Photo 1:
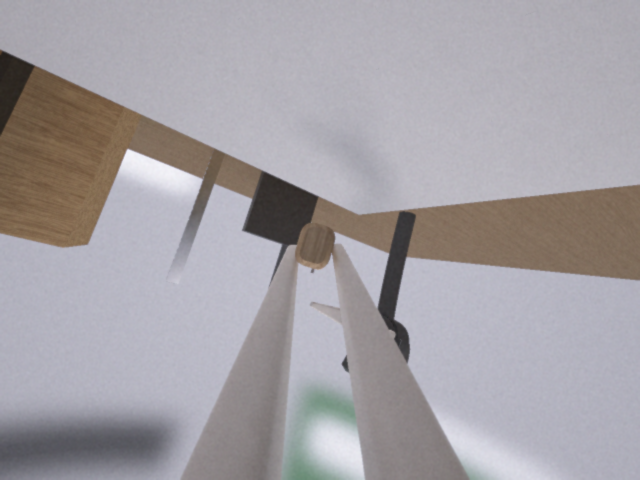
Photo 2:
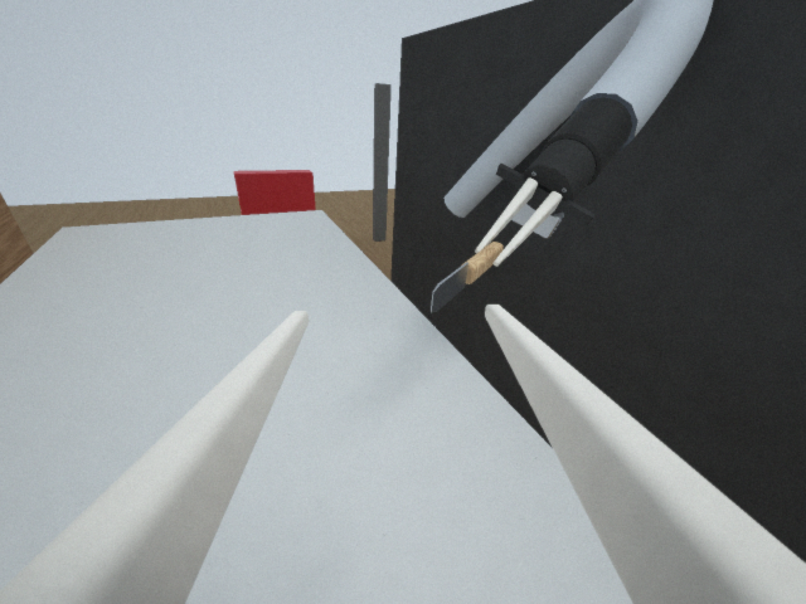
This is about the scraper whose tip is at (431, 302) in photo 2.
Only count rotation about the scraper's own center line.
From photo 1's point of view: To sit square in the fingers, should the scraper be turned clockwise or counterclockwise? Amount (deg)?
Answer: counterclockwise, 18°
